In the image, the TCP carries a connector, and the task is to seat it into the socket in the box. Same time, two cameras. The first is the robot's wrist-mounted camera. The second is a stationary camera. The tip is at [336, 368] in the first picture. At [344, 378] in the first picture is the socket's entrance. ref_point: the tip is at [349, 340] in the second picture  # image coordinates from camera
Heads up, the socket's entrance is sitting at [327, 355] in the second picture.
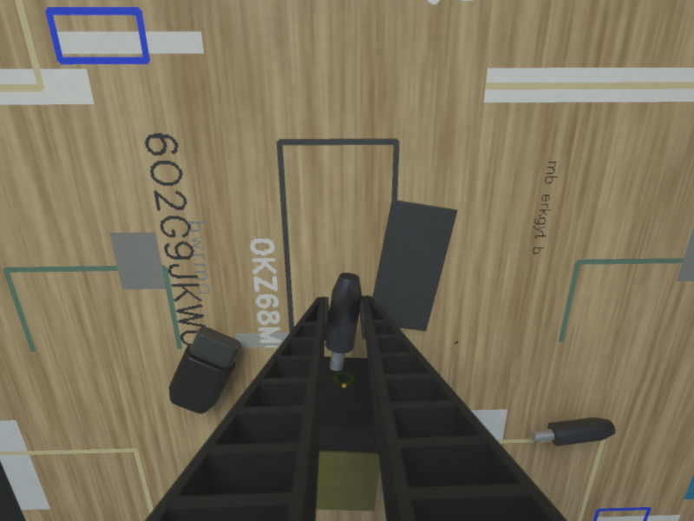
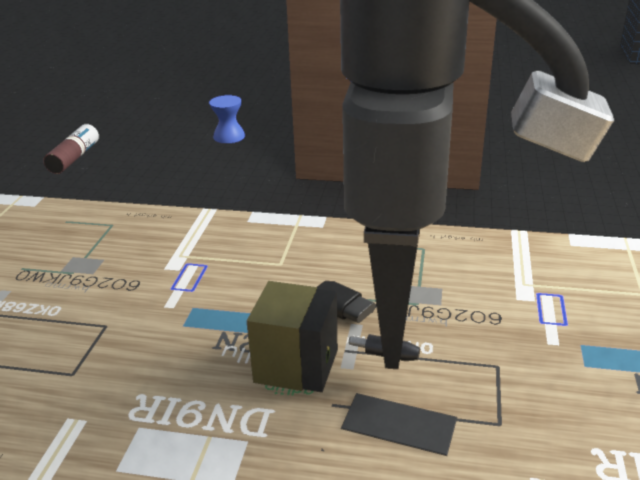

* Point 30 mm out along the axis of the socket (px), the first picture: [348, 318]
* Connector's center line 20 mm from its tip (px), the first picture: [342, 325]
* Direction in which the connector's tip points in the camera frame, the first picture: [-0.13, 0.93, 0.34]
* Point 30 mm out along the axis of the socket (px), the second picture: [378, 363]
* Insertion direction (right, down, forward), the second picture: [-0.97, -0.11, 0.23]
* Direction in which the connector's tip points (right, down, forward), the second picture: [-0.95, -0.15, 0.28]
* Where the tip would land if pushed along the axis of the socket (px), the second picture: [329, 337]
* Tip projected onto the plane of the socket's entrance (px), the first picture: [334, 392]
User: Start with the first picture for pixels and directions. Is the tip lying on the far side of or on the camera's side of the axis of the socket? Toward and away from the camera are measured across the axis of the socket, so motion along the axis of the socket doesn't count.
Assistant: Camera's side
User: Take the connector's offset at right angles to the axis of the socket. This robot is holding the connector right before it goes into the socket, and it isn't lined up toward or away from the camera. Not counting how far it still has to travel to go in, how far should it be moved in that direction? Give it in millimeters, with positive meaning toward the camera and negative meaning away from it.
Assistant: -11 mm
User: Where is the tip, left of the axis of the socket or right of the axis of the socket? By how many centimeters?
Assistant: 0.4 cm left
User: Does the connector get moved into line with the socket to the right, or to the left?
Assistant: right
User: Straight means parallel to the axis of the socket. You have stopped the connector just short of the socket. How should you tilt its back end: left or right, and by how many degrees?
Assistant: Left, 3.8°
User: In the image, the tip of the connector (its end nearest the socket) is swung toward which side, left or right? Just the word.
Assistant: left
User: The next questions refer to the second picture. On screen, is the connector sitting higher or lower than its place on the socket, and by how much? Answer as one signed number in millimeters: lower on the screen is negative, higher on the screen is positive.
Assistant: +11 mm
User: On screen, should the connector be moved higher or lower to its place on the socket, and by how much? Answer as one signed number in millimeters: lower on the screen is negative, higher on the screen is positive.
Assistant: -11 mm
